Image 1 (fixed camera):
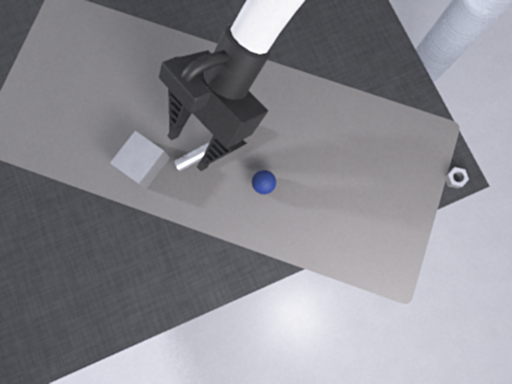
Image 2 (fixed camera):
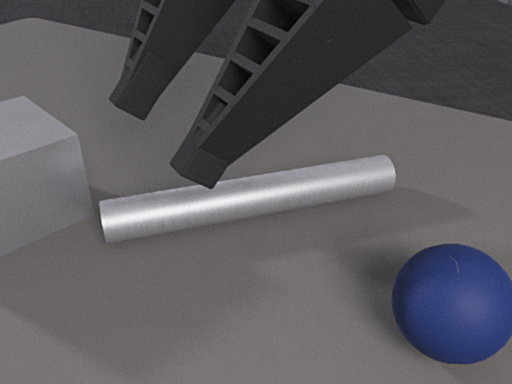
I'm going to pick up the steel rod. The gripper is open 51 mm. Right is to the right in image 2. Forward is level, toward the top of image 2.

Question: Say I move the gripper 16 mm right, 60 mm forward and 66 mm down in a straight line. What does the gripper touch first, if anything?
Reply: The steel rod
